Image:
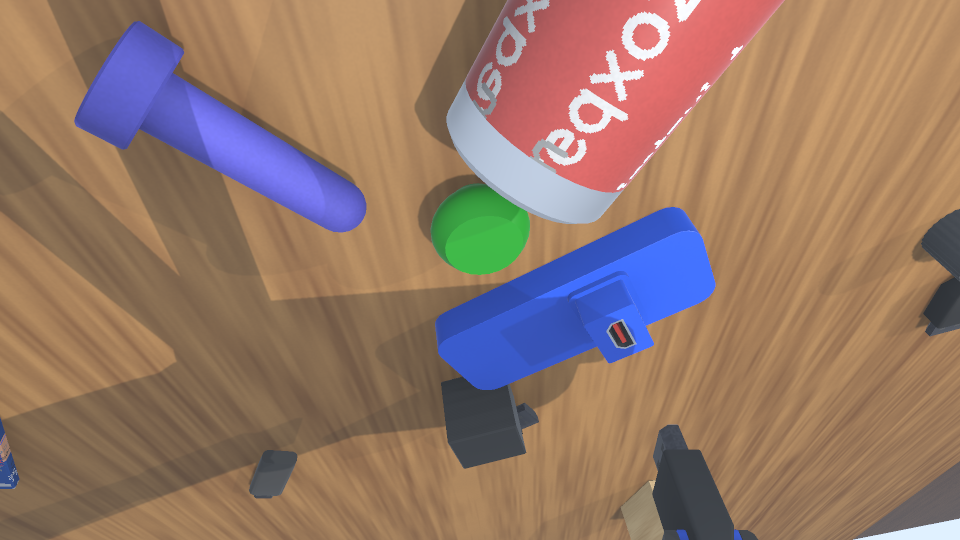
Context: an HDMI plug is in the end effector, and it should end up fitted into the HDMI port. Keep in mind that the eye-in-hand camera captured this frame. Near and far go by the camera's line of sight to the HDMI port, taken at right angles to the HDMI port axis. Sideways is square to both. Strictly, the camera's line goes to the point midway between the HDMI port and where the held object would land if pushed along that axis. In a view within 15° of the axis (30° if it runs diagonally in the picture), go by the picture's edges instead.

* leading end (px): (664, 443)
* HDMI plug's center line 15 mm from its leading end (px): (683, 492)
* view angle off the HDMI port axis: 57°
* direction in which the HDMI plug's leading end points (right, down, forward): [0.00, -0.51, 0.86]
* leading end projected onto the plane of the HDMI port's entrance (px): (619, 337)
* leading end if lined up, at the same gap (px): (665, 441)

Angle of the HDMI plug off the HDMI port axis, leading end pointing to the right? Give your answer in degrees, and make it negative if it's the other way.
2

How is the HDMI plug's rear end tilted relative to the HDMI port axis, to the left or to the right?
left

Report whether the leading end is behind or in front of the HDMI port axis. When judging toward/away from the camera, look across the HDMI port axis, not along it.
behind

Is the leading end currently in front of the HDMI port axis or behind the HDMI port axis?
behind

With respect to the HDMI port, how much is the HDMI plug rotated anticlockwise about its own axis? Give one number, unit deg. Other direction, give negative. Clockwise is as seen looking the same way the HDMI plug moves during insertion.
-29

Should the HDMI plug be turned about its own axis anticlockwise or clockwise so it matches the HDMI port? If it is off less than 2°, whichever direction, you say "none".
anticlockwise

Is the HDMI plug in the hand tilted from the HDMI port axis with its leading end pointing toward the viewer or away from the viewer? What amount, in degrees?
17° away

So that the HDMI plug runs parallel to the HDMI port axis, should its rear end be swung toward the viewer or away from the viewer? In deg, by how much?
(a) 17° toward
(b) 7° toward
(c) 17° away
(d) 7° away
c
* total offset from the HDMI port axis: 1 mm
